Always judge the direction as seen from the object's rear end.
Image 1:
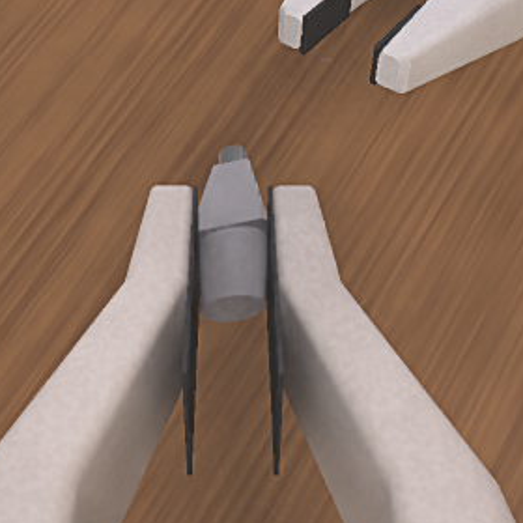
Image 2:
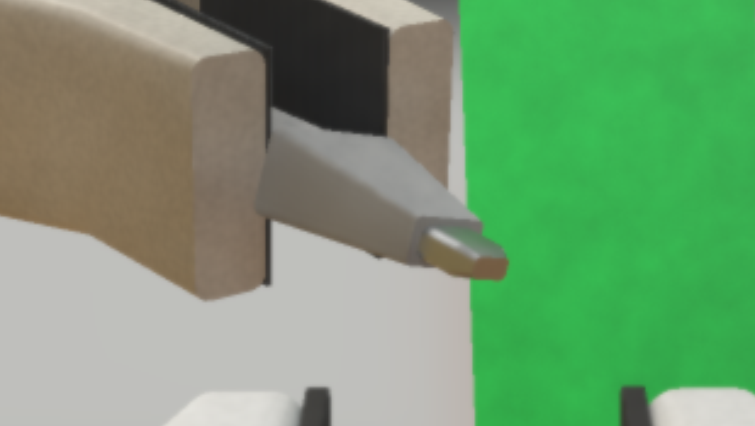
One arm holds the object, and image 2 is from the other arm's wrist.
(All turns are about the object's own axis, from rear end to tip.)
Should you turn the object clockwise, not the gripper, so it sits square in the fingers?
yes
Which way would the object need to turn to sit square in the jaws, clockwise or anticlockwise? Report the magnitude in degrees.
clockwise, 15°
